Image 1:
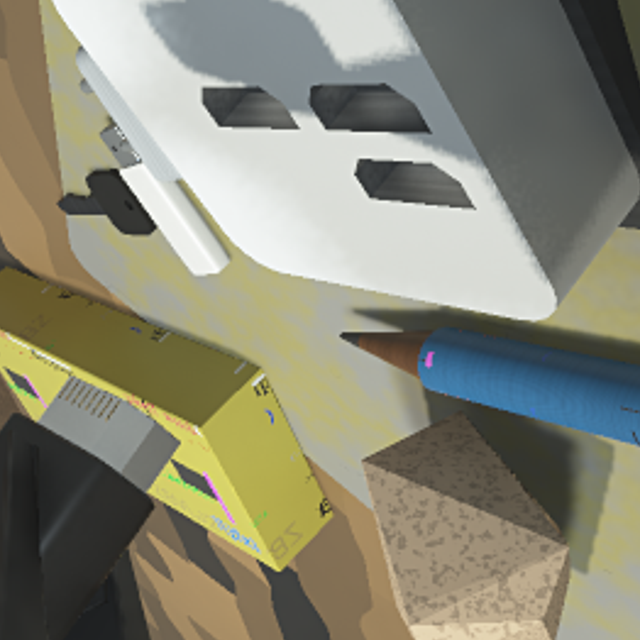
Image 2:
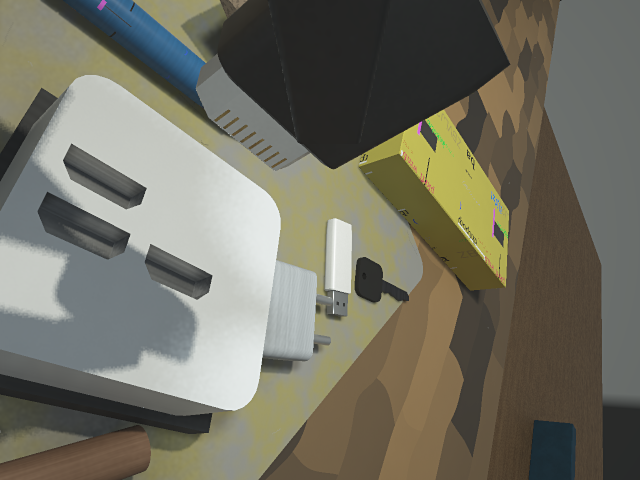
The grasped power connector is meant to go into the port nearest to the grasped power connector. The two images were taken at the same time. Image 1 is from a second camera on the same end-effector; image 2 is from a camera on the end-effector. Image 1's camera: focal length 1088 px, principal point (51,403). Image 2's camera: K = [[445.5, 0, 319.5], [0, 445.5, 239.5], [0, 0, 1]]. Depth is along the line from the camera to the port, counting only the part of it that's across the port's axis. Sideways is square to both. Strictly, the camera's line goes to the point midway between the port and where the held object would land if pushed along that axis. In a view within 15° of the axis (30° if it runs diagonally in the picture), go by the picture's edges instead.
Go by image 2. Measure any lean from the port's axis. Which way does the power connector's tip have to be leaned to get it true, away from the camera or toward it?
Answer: Away
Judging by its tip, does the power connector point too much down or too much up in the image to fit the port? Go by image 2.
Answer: down
